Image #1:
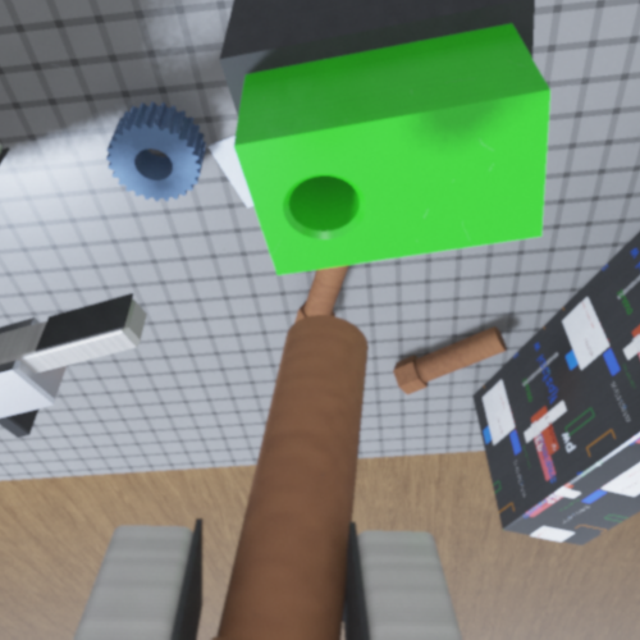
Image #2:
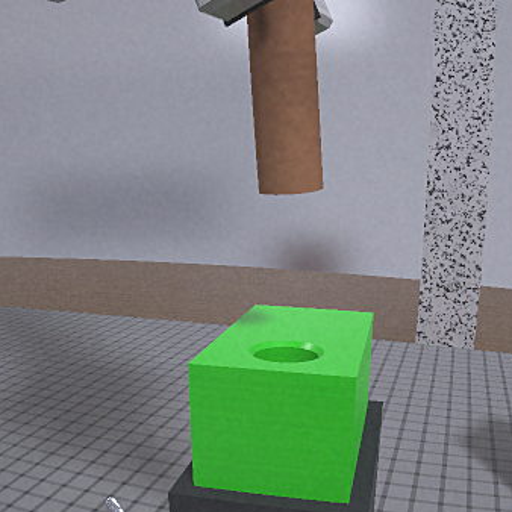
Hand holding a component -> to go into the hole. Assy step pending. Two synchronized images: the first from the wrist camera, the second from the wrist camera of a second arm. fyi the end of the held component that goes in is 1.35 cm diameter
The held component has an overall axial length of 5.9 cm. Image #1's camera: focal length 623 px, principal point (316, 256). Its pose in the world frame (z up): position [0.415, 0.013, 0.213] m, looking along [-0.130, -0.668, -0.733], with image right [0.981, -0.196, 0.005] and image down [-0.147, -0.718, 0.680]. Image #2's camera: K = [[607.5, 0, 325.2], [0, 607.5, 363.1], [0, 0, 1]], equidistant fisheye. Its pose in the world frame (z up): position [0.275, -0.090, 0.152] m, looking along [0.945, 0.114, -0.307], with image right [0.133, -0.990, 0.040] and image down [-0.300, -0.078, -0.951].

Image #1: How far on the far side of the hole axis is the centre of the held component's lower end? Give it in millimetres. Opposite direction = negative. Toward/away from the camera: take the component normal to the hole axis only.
0.2
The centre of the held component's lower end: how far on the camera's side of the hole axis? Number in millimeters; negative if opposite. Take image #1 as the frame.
-0.2
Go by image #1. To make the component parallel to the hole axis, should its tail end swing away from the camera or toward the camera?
Away
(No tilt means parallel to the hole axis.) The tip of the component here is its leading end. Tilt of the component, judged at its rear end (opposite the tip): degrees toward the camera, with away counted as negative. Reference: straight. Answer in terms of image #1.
3°
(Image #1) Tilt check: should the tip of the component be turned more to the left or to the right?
left
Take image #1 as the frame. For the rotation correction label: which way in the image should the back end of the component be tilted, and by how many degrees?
Right, 8°
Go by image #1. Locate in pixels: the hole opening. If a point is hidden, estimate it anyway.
(324, 208)
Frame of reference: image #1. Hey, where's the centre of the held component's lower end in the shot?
(326, 344)
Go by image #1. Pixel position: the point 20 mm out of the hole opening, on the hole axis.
(326, 277)
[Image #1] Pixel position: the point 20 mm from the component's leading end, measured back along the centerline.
(309, 452)
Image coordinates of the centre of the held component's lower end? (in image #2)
(291, 189)
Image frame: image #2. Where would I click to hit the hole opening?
(286, 350)
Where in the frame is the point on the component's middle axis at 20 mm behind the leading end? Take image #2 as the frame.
(285, 95)
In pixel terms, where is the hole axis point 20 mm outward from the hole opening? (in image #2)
(288, 261)
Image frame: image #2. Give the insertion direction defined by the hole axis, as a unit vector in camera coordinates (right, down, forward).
[-0.04, 0.95, 0.31]
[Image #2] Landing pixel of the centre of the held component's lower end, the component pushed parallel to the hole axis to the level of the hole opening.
(286, 351)
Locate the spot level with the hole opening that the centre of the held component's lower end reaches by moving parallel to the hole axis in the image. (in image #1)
(323, 208)
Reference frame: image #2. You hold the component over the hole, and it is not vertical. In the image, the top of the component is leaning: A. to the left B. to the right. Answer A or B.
A
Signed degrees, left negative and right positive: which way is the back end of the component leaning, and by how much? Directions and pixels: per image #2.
-5°
